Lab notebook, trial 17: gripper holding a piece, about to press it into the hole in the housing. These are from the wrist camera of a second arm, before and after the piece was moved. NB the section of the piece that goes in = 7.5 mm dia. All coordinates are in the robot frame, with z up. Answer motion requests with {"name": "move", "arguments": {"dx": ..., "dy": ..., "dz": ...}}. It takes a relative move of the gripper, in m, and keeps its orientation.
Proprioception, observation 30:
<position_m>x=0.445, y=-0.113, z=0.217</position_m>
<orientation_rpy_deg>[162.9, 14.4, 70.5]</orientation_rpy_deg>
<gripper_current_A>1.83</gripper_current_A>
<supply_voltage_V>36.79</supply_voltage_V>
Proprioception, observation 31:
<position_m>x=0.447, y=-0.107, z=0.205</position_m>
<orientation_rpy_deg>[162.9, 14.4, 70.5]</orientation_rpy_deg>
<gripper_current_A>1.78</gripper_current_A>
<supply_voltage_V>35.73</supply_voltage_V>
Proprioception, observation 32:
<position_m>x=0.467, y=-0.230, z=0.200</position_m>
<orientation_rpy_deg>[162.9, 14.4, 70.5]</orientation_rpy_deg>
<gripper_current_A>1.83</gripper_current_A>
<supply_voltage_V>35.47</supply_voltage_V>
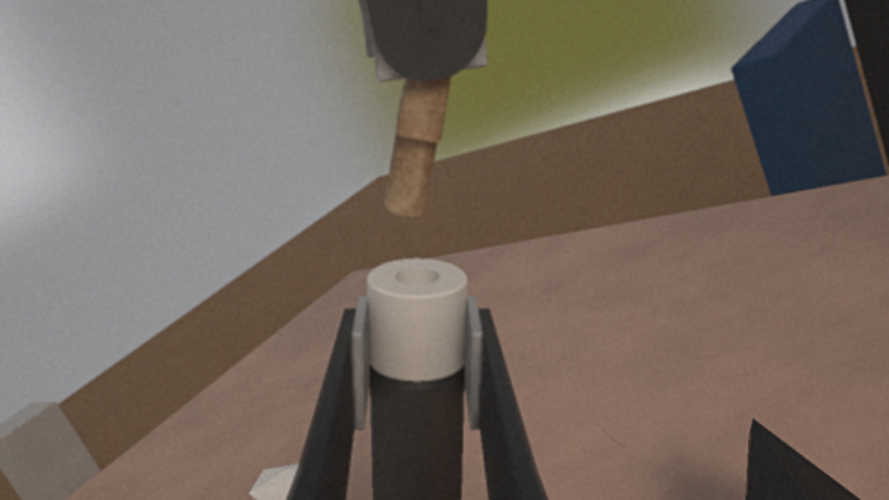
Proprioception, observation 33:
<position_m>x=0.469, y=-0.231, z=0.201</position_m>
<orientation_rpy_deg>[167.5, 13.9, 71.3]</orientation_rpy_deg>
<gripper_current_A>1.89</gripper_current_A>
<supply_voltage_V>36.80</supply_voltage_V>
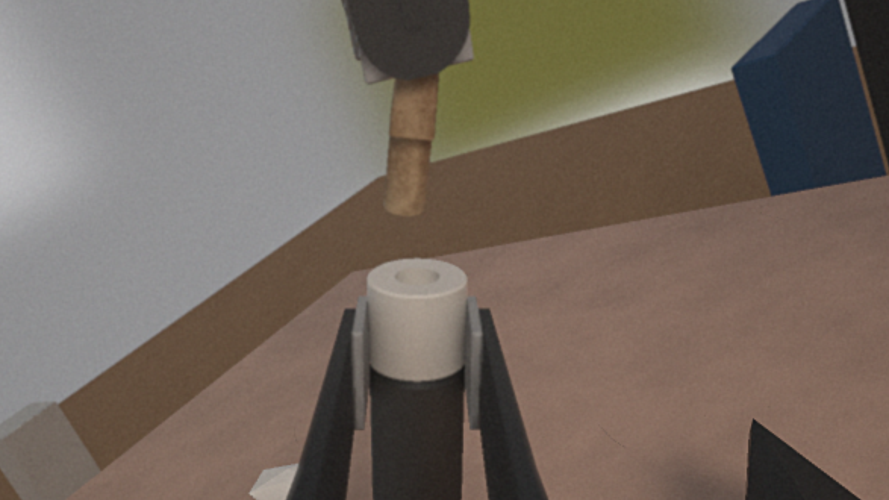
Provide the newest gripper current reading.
1.89 A
